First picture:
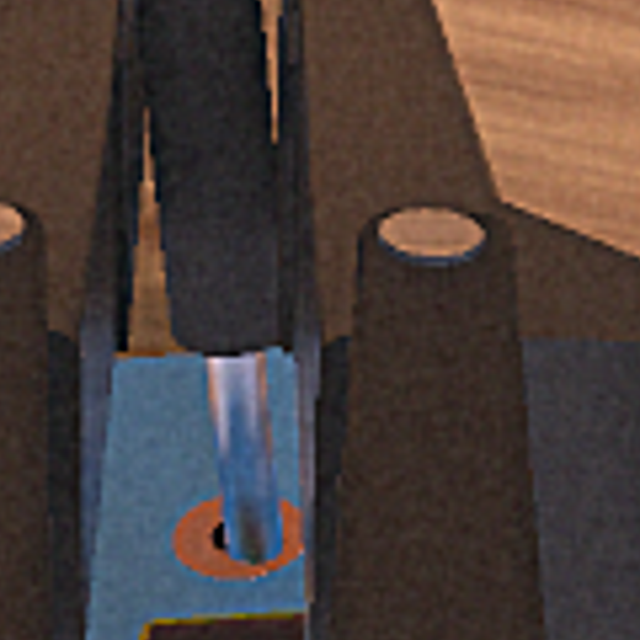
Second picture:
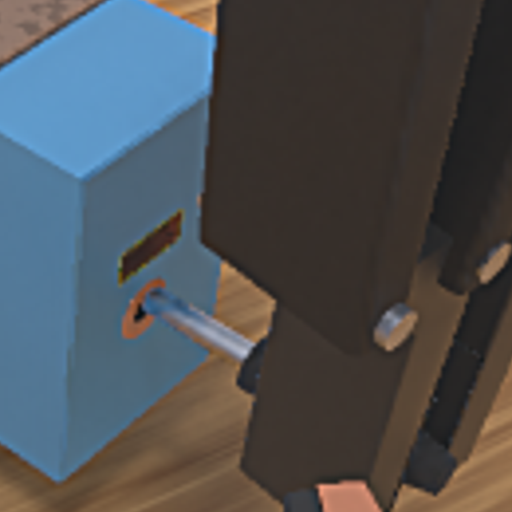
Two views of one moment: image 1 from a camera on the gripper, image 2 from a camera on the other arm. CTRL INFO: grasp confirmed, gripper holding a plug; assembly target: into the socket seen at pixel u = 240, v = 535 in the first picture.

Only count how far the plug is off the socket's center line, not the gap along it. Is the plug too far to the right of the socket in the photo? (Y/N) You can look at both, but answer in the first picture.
Y
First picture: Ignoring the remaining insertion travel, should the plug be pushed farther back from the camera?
Yes.
